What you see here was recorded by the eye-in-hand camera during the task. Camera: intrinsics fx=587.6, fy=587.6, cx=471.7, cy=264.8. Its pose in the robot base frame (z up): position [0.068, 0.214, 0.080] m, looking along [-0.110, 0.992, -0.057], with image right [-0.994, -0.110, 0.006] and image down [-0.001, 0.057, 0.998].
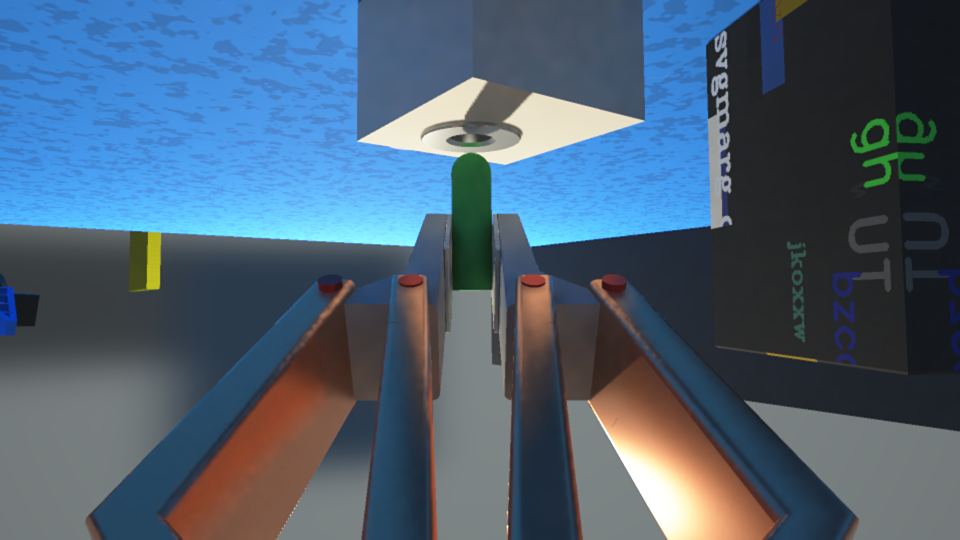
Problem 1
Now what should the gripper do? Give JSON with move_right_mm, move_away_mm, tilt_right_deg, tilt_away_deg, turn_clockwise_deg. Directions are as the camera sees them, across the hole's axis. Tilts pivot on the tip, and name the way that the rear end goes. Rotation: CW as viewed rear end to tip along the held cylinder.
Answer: {"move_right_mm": 0.0, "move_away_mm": -0.1, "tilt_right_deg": 0, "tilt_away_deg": 0, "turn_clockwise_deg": 0}
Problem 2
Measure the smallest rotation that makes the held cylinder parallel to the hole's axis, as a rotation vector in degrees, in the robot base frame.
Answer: [0, 0, 0]
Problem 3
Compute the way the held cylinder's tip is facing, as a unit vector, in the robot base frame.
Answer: [0.01, -0.01, -1.00]
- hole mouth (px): [470, 140]
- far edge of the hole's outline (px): [471, 146]
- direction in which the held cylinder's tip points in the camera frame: [-0.01, -1.00, 0.05]
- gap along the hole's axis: 0.003 m
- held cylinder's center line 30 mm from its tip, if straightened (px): [471, 268]
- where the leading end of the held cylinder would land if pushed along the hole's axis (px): [470, 140]
